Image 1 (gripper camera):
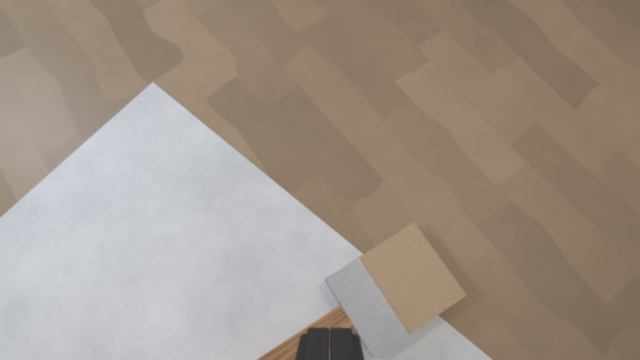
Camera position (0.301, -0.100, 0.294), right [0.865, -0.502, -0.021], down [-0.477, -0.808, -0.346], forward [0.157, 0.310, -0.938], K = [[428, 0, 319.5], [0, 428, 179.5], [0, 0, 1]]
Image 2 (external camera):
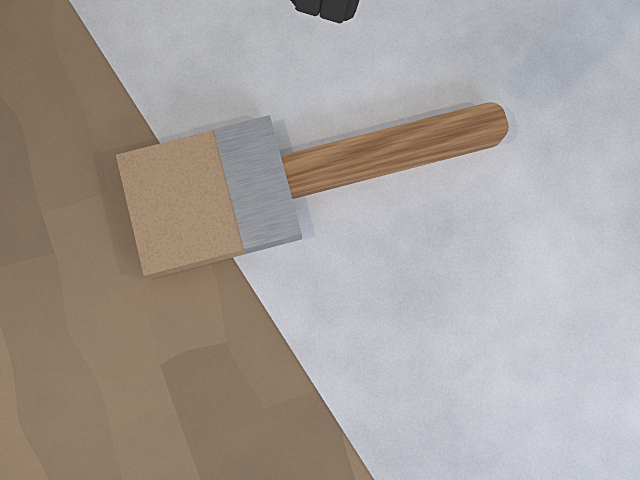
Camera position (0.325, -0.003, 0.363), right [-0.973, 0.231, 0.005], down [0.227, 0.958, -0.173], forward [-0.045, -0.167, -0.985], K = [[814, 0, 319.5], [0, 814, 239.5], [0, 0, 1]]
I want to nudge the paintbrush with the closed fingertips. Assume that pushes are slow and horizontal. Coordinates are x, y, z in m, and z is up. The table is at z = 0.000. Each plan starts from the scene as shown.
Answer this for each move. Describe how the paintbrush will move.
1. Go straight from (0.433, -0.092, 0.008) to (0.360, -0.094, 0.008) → It slides along with almost no turn.
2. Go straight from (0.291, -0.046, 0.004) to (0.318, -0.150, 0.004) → It slides, and turns counterclockwise by about 55° (seen from above).
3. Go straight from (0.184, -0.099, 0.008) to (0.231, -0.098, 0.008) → It slides along with almost no turn.
